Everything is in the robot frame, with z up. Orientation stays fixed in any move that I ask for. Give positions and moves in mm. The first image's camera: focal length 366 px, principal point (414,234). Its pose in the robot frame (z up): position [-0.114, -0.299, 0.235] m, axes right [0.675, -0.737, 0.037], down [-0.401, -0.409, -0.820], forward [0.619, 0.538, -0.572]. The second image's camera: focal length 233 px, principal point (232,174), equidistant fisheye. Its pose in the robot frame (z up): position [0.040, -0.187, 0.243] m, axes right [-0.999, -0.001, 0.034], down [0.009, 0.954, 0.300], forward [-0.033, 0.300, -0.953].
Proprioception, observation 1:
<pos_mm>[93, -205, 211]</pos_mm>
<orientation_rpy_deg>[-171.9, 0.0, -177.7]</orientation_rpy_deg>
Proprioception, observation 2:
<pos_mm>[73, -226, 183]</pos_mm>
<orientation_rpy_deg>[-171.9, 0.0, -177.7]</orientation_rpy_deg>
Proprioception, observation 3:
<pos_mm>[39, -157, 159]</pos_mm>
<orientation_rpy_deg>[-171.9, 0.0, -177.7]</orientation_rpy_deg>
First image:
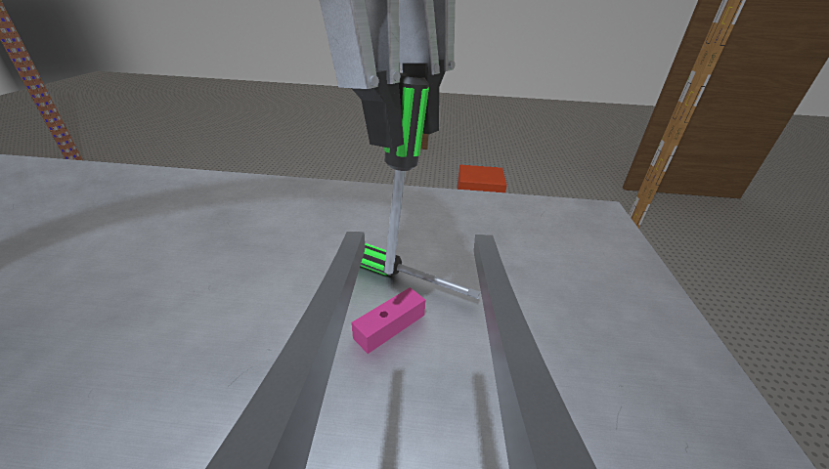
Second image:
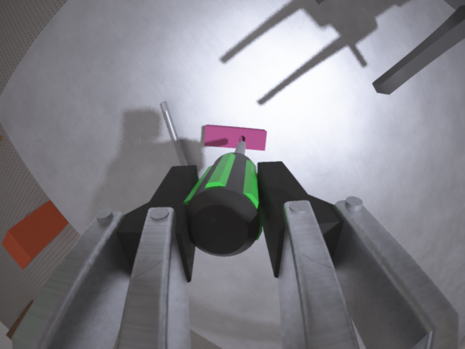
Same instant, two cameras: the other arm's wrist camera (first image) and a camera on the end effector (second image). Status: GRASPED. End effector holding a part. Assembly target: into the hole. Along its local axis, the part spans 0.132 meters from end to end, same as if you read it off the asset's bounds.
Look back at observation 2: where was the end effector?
[73, -226, 183]
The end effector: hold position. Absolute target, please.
[39, -157, 159]
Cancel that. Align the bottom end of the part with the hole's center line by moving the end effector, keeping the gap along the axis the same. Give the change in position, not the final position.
[-3, 2, 0]
